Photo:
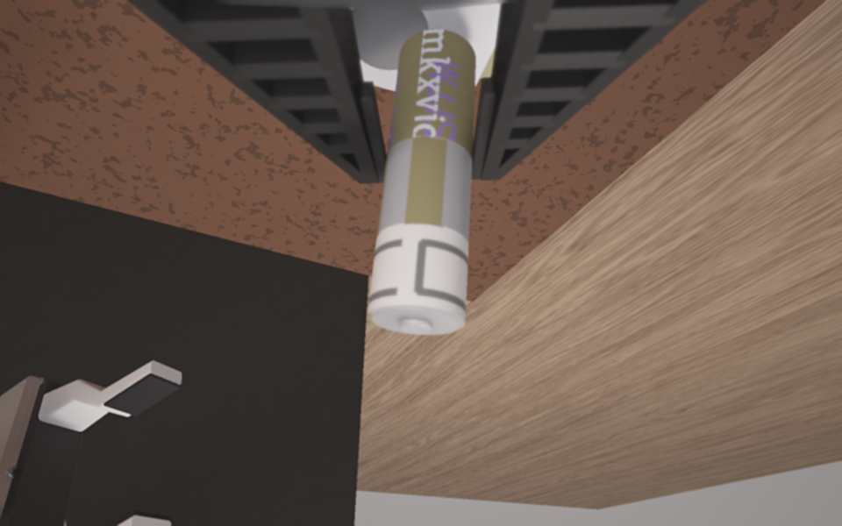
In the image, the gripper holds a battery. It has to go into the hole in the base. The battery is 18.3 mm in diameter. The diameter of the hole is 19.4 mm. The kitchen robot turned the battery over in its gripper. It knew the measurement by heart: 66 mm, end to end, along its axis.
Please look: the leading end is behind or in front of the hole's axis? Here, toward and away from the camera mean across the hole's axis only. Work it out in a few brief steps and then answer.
Leading end at (437, 59), hole at (387, 33)
Gap along the axis ≈ 3.4 mm
Pushed straight in, it lands at (437, 51)
Its miss has a component of 17.2 px away from the viewer
Scale that way ≈ 3.92 px/mm
Offset = 17.2 / 3.92 = 4.4 mm
Answer: Behind

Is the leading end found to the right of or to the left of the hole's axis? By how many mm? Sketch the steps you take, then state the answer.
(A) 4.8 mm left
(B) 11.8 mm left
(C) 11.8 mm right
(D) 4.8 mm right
Leading end at (437, 59), hole at (387, 33)
Gap along the axis ≈ 3.4 mm
Pushed straight in, it lands at (437, 51)
Its miss has a component of 49.6 px to the right
Scale that way ≈ 4.21 px/mm
Offset = 49.6 / 4.21 = 11.8 mm
Answer: C

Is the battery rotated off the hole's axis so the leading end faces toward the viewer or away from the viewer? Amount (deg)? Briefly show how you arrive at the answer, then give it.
If it were straight, the battery would be seen about 34° from end-on
It's seen about 44° from end-on
Its back end leans 44 - 34 = 10° away from the viewer, so its leading end points toward the viewer
Answer: 10° toward

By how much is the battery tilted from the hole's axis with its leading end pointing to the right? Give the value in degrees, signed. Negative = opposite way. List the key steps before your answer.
Leading end at (437, 59)
50 mm back along its center line: (421, 250)
If it were straight, that would be at (445, 224)
The difference has a component of 21.9 px to the left
At about 5.27 px/mm, that's 21.9 / 5.27 = 4.2 mm
Its back end leans asin(4.2 / 50) = 5° that way, so its leading end points to the right
Answer: 5
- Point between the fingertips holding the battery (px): (429, 174)
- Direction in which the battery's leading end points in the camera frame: [0.08, -0.92, 0.39]
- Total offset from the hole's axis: 12.6 mm
